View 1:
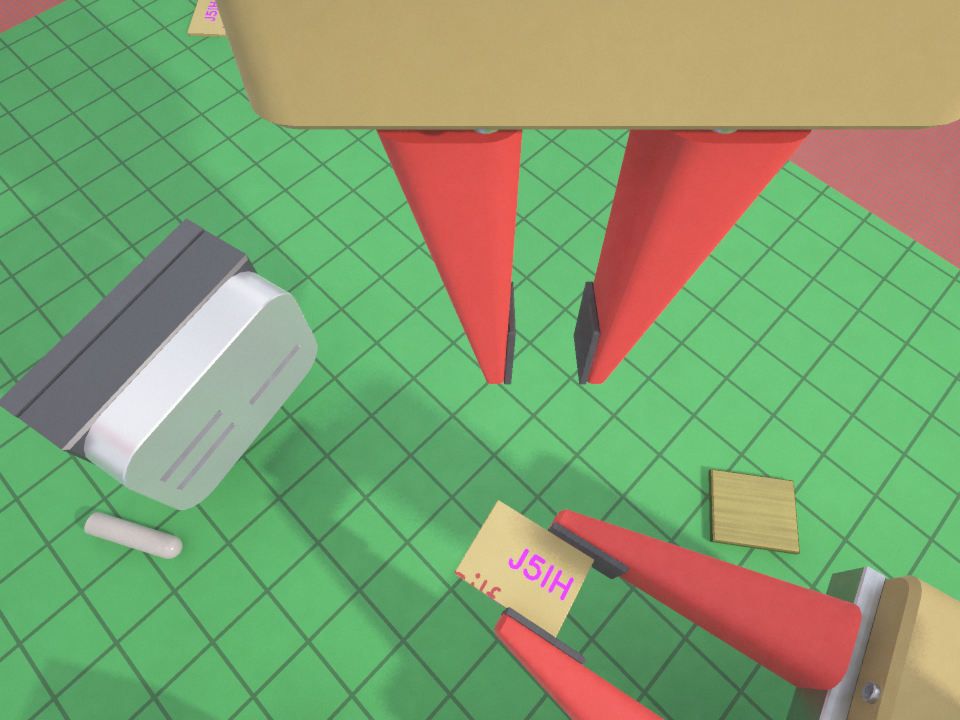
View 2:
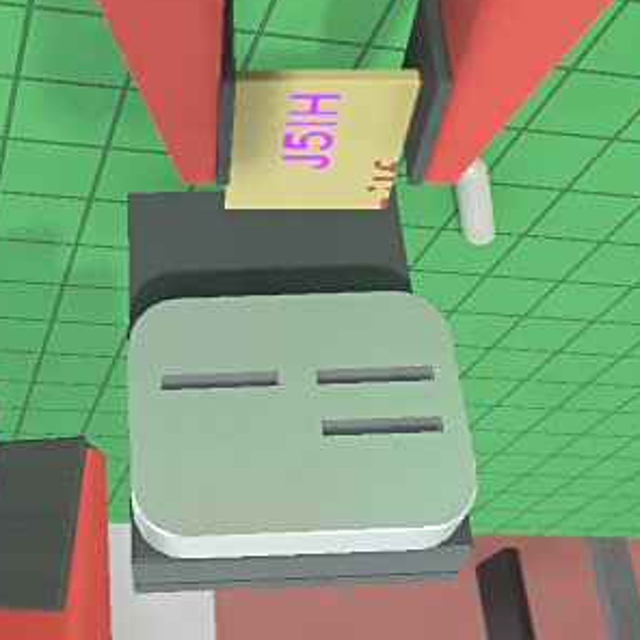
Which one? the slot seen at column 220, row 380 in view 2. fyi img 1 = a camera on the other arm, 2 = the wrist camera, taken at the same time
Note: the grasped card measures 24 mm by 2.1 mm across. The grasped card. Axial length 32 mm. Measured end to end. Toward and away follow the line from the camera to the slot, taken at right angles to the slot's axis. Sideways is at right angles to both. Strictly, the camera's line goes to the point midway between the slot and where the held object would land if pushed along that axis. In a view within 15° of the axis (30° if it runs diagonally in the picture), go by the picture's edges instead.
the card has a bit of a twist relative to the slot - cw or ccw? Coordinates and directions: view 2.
cw

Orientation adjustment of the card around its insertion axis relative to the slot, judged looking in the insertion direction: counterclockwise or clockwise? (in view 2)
counterclockwise

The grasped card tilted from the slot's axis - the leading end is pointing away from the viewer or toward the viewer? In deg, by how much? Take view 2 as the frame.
0 degrees

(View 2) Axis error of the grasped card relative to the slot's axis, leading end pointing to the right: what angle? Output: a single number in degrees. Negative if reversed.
0

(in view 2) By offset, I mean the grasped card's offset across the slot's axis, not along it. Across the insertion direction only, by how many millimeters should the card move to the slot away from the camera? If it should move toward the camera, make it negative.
+5.6 mm

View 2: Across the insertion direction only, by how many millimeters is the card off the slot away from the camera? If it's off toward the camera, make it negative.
-5.6 mm

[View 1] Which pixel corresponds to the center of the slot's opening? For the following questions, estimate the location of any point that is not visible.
(275, 373)

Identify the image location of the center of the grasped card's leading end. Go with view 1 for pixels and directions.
(476, 535)

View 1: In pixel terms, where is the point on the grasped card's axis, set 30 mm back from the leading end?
(568, 595)

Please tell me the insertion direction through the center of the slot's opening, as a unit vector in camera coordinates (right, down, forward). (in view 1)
[-0.85, -0.48, 0.21]

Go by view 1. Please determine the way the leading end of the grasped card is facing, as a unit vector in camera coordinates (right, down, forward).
[-0.85, -0.48, 0.21]

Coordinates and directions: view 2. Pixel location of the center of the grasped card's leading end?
(304, 203)

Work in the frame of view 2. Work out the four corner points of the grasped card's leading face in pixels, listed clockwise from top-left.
(224, 197), (383, 197), (385, 209), (224, 209)

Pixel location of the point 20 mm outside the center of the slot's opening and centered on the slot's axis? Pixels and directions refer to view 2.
(222, 341)

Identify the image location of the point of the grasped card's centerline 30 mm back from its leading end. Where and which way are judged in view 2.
(324, 84)

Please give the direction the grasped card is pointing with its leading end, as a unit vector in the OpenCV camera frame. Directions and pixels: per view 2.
[0.00, 0.57, 0.82]

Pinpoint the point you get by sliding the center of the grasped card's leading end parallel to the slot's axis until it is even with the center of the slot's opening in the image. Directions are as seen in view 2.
(269, 412)

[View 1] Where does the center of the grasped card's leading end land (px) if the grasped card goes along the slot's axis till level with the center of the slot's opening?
(248, 389)

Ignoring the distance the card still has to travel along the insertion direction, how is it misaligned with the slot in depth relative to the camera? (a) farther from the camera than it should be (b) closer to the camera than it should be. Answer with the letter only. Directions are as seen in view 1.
b

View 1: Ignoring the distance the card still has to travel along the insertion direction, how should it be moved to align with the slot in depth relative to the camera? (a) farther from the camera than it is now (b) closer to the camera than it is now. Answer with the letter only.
a
